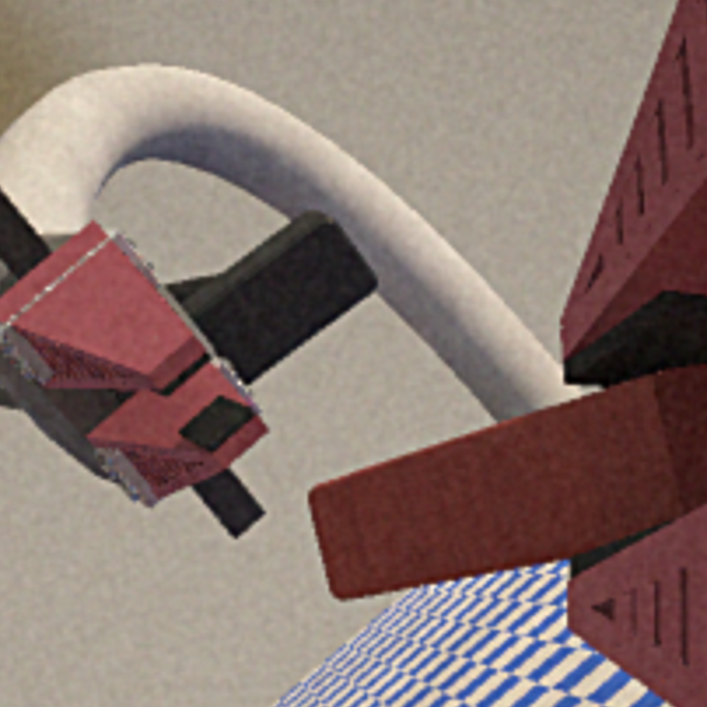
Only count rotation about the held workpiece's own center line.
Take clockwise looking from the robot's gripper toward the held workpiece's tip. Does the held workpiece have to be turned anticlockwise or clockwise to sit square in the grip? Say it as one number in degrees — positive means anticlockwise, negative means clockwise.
-16
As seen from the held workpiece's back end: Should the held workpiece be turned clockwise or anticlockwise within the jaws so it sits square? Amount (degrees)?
Clockwise, 16°
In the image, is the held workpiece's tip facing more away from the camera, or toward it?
Away
